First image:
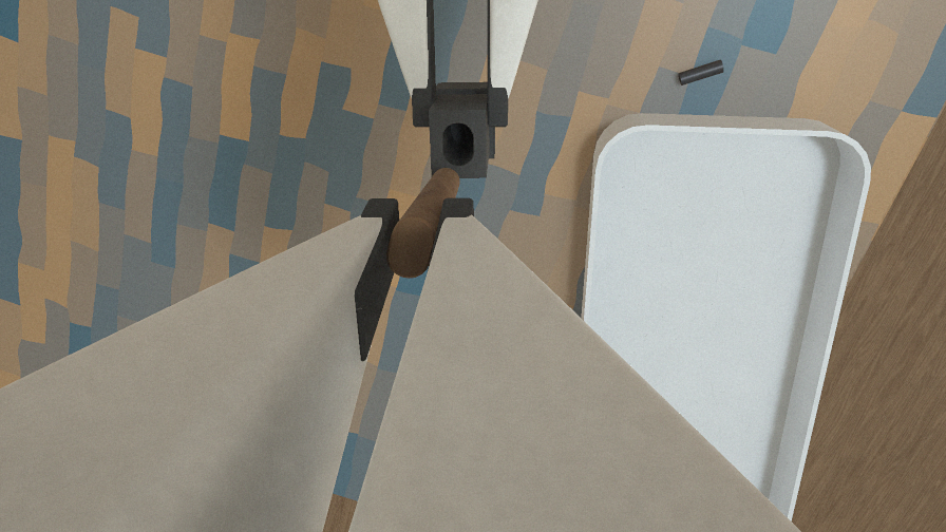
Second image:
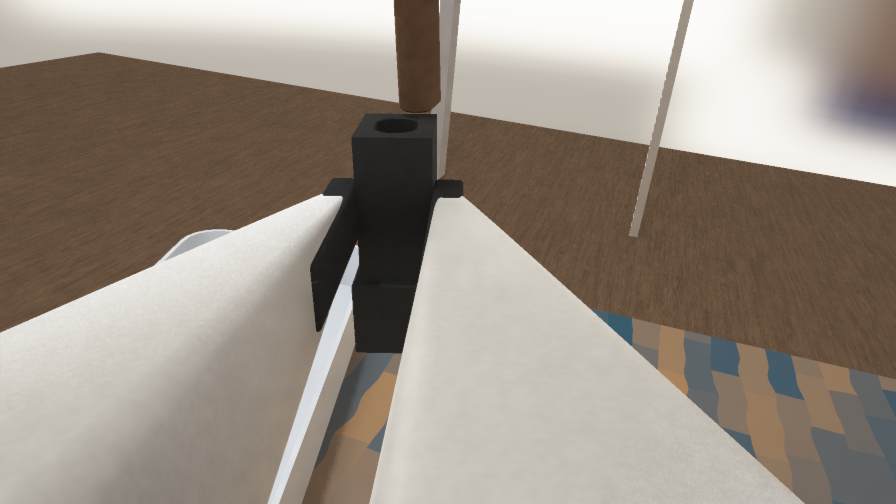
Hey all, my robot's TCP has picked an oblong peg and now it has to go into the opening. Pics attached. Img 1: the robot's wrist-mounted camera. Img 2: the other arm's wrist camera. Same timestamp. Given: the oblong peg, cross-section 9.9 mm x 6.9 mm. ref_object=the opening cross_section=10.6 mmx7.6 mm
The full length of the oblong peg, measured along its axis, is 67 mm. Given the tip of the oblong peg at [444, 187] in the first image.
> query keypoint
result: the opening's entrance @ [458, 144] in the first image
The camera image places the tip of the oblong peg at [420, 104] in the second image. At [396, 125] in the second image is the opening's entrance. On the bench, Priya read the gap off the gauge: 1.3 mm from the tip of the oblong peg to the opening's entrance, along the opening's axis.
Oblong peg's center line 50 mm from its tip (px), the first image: [422, 226]
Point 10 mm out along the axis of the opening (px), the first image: [455, 153]
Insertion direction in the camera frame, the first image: [0.05, -0.37, 0.93]
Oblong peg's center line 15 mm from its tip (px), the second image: [417, 25]
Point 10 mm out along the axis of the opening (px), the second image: [394, 68]
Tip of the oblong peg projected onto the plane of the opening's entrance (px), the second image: [420, 111]
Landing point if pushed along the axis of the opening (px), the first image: [444, 185]
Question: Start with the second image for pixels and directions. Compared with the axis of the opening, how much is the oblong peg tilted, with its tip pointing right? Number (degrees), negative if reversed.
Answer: 1
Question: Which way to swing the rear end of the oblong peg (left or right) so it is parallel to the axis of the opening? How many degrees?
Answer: Right, 1 degree
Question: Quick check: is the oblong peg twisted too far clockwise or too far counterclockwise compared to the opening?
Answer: clockwise
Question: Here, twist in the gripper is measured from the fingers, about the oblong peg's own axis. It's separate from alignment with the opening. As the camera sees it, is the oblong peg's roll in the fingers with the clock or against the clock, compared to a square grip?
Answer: with the clock
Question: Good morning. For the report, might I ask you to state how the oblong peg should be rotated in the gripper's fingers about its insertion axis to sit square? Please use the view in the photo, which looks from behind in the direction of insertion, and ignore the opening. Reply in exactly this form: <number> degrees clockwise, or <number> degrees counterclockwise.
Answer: 18 degrees counterclockwise
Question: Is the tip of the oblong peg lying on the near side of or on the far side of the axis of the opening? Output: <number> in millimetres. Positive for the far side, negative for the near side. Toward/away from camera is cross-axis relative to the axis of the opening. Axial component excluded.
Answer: 10
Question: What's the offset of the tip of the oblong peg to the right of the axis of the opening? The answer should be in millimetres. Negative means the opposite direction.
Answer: 5
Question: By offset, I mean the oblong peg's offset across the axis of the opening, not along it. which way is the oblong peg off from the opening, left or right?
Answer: right
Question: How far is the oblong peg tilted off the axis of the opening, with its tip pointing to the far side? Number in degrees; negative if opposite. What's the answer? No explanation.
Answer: 7
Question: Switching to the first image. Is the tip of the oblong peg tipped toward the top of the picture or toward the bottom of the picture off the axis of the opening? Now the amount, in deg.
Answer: Down, 7 degrees
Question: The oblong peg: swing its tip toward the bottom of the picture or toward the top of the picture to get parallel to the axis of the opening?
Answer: Up
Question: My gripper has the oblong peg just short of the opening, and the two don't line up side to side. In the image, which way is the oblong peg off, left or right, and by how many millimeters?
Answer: Left, 3 mm
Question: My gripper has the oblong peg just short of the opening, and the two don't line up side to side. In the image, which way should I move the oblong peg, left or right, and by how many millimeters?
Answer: Right, 3 mm
